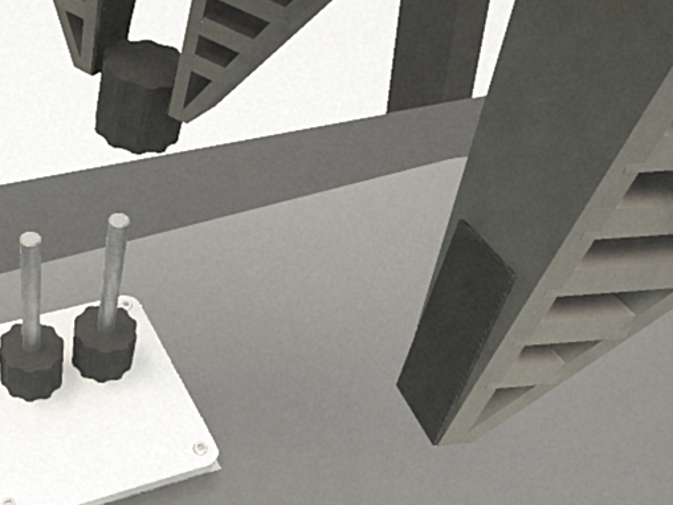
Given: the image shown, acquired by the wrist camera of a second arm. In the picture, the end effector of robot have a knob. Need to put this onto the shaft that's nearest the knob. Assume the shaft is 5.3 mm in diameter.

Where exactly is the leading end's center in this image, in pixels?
(136, 129)
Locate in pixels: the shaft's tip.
(119, 218)
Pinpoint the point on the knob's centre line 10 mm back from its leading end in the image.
(144, 85)
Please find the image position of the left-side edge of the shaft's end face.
(111, 217)
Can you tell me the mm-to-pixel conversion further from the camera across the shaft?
2.7
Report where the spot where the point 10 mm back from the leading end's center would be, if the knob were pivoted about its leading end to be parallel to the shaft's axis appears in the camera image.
(142, 86)
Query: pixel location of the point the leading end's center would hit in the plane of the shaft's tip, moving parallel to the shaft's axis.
(125, 212)
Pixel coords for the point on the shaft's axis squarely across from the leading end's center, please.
(129, 135)
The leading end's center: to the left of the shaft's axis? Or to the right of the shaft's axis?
Right
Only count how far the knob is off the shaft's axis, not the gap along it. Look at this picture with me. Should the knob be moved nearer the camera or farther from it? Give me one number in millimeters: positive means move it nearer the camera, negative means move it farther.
+2.7 mm
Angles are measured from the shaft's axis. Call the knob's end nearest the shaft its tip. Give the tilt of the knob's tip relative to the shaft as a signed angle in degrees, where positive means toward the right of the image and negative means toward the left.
-3°
